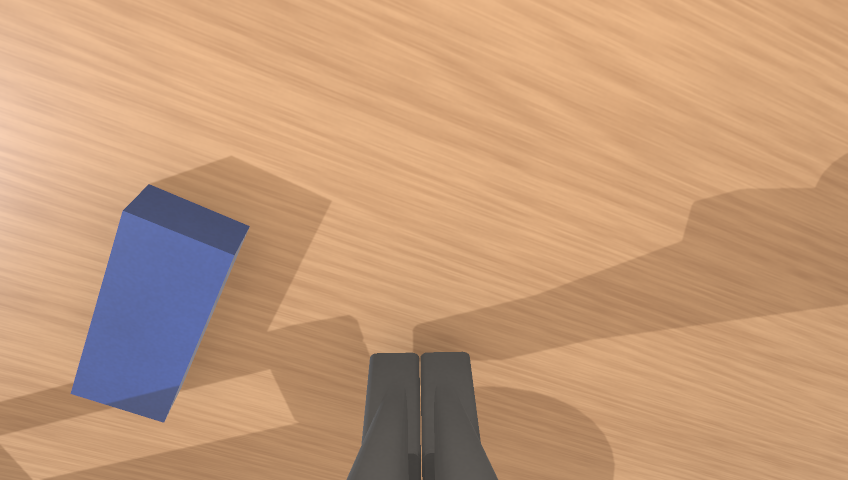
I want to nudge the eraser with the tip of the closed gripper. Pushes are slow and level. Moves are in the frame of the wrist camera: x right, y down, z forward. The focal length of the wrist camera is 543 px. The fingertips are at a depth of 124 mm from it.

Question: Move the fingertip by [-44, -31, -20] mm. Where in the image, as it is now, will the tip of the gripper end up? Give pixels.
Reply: [192, 231]

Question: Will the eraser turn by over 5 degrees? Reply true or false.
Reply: true
